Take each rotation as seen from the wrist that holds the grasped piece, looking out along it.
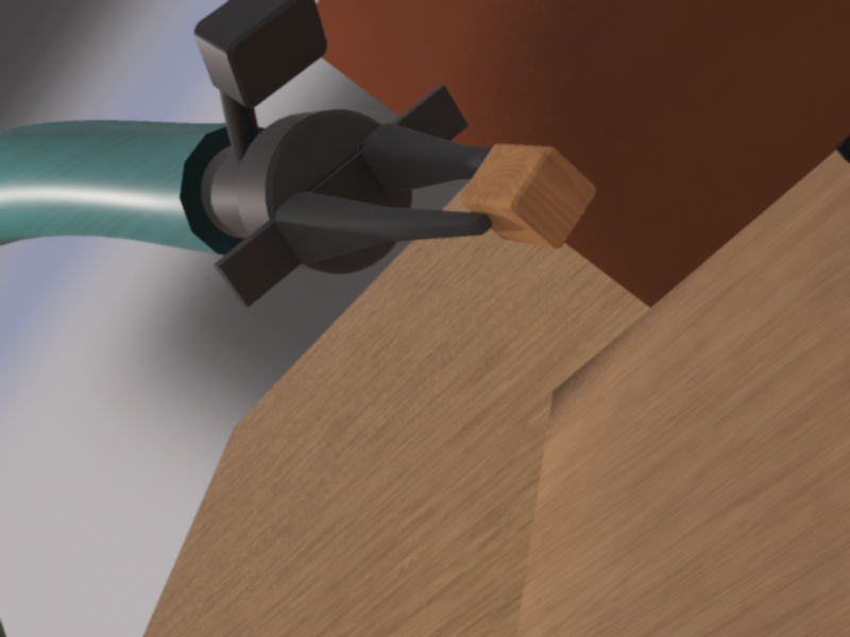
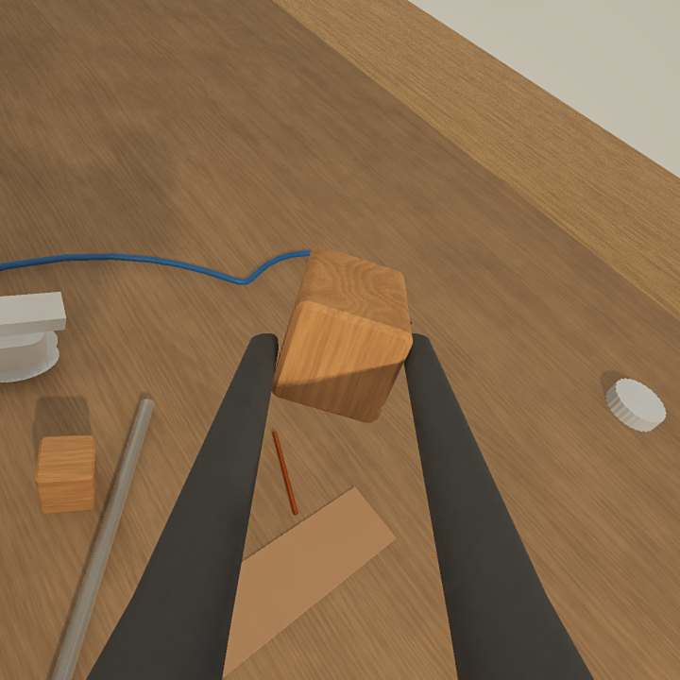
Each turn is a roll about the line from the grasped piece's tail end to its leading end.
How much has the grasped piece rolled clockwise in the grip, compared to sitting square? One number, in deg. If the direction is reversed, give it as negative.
18
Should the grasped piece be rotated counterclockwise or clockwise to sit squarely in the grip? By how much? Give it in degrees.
Counterclockwise, 18°
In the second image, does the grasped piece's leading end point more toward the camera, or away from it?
Away
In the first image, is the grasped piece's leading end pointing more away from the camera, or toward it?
Toward
